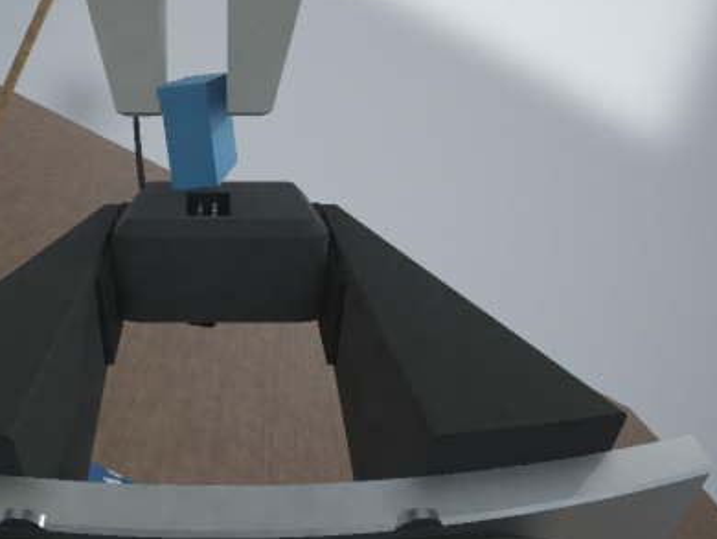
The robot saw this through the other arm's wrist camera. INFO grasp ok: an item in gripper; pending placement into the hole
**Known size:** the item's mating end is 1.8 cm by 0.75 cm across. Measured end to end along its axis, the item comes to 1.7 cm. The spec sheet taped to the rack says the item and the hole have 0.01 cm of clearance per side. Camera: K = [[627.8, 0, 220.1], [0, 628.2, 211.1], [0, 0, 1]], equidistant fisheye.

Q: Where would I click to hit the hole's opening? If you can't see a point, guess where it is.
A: (206, 203)
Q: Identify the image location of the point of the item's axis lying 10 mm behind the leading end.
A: (200, 119)
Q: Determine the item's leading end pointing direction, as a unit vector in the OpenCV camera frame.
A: [0.12, 0.95, 0.28]
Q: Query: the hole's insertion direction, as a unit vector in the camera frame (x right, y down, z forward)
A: [0.00, 0.97, 0.23]
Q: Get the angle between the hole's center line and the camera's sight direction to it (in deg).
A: 78
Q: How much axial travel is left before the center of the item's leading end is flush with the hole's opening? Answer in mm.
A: 3.7 mm
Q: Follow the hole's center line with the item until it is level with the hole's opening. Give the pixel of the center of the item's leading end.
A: (207, 197)
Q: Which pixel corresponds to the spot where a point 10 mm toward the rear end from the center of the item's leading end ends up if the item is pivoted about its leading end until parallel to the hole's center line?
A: (207, 119)
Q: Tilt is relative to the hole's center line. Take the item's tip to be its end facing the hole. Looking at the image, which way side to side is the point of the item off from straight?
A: Right
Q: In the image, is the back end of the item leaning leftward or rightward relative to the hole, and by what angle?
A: Leftward, 7°
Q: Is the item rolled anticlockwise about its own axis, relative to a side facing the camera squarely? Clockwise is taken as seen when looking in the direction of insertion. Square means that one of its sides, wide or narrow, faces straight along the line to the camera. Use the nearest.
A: No
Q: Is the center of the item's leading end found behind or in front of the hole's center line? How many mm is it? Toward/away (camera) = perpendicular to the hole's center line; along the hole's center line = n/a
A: 4.8 mm behind
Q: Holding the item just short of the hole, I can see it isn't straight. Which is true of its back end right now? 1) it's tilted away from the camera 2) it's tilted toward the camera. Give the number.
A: 2
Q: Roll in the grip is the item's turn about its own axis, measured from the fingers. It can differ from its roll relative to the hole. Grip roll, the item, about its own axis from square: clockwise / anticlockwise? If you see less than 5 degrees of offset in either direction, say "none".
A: Clockwise
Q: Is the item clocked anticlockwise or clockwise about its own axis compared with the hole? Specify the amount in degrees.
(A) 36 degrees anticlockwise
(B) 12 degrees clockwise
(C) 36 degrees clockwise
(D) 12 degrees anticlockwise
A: B
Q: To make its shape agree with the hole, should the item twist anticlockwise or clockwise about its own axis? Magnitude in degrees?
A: 12 degrees anticlockwise
